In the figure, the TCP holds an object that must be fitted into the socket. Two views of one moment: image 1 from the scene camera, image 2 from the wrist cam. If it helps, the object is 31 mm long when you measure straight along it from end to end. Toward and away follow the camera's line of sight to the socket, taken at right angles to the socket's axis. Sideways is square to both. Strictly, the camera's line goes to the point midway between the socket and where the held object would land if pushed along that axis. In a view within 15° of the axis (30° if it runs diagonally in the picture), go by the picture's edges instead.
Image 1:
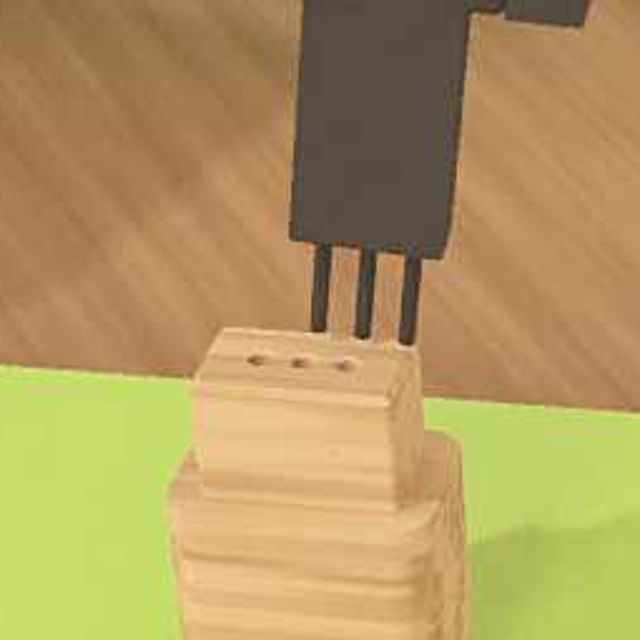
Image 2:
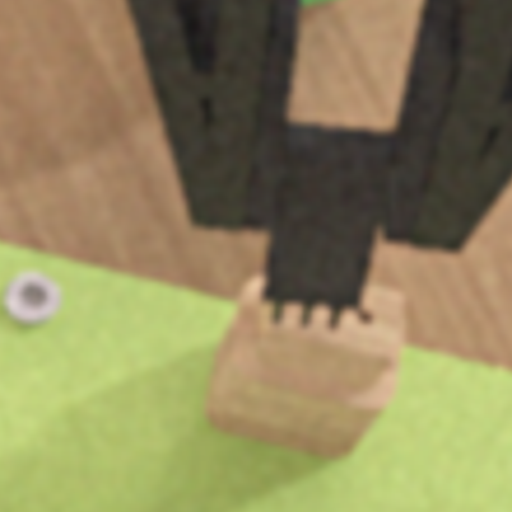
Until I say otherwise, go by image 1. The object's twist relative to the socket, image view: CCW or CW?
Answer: CCW
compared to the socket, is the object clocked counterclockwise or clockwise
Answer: counterclockwise
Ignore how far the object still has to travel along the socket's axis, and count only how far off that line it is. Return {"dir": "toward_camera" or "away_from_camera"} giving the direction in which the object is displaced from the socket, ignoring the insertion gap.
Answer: {"dir": "away_from_camera"}
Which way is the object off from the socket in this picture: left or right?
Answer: right
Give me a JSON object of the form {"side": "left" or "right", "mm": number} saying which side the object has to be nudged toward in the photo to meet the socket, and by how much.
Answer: {"side": "left", "mm": 3}
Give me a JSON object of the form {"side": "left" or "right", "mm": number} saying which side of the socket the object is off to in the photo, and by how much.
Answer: {"side": "right", "mm": 3}
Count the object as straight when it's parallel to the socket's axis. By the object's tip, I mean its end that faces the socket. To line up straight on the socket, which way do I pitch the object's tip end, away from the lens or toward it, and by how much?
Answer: Toward the lens, 3°
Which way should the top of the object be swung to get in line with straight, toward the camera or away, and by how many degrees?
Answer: Away from the camera, 3°
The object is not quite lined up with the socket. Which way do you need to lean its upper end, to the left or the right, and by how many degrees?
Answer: To the left, 7°
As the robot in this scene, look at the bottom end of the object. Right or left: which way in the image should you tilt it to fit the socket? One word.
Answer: right
